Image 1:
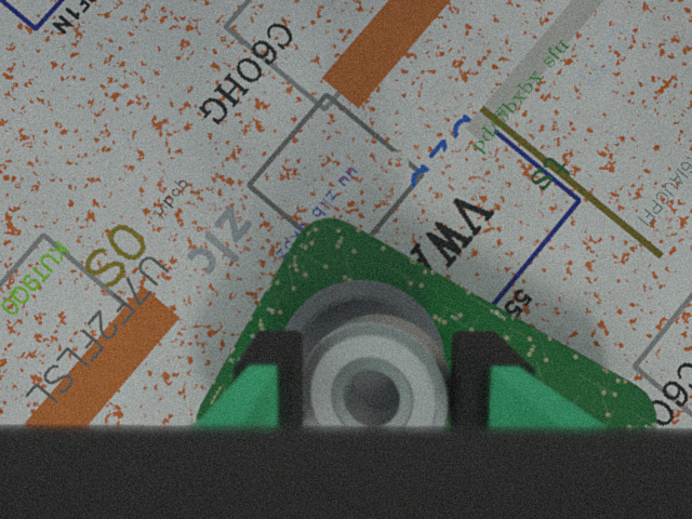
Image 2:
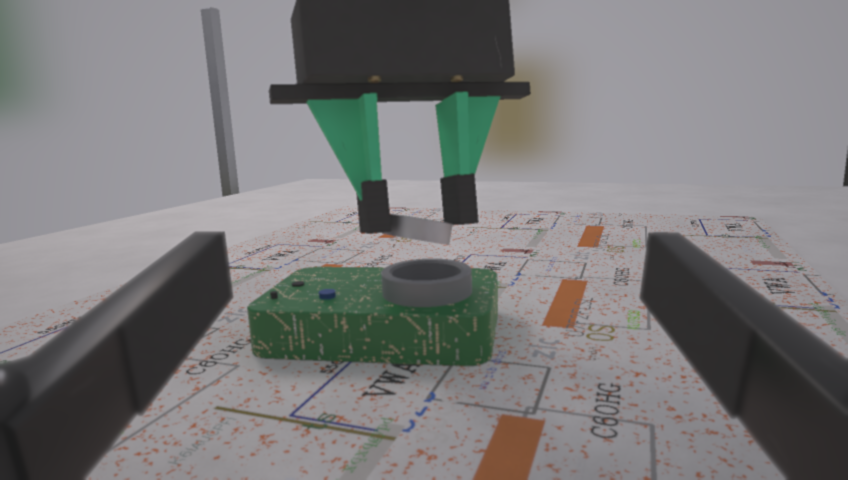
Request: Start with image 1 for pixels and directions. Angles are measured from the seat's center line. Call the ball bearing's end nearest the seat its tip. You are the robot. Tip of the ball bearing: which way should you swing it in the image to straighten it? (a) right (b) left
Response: b
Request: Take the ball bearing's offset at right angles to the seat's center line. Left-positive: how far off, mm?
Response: -3.5 mm
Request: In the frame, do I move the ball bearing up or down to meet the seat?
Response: up
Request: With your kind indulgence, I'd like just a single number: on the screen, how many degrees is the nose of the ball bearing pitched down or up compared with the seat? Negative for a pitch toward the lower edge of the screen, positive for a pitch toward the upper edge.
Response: +7.2°
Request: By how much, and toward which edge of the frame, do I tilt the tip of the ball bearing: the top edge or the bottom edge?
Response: 7.2° toward the bottom edge
